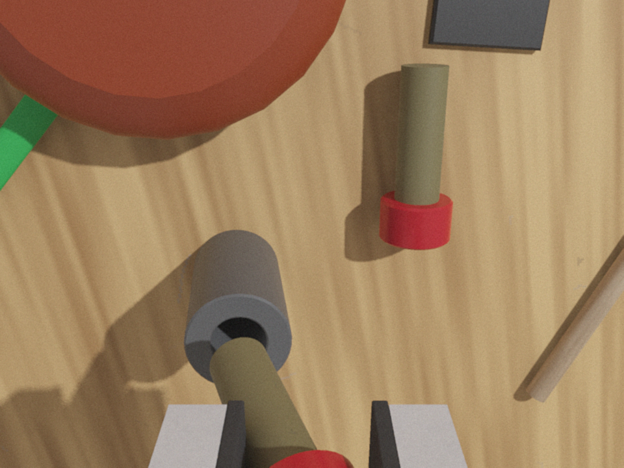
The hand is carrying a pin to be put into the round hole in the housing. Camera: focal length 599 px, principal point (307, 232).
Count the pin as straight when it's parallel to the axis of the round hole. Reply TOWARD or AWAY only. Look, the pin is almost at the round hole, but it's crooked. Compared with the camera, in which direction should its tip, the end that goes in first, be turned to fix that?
AWAY
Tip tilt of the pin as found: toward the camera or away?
As found, the tip is tilted 5° toward the camera.
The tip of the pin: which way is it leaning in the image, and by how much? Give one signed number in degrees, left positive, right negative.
14°
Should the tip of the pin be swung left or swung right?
It should be swung right.
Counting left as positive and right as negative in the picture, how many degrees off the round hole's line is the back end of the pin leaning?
-14°
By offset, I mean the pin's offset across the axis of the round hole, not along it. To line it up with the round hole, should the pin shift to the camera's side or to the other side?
the other side
